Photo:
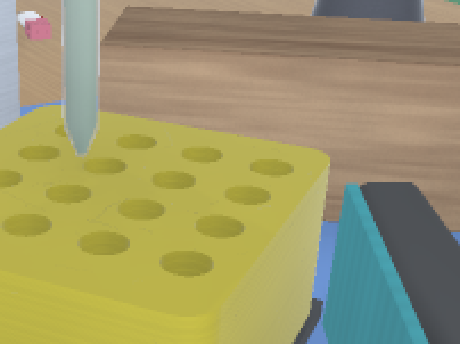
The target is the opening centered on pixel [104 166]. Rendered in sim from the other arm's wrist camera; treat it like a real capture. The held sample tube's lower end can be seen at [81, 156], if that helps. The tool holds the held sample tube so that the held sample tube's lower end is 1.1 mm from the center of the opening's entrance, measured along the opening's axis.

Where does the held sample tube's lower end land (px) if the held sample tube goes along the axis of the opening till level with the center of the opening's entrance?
[81, 160]
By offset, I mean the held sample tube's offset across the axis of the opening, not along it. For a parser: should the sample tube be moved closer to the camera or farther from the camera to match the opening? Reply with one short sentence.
It should be moved closer to the camera.
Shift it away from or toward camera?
Toward
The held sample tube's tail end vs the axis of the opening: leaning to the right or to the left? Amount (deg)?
0 degrees
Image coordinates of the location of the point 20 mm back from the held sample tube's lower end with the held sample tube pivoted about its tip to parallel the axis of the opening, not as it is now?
[81, 69]
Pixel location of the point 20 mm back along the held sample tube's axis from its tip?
[81, 69]
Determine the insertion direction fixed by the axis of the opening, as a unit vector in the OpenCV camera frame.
[-0.01, 0.88, 0.48]
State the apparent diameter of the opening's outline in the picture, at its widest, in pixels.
44 px
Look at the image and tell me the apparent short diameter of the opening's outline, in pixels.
17 px
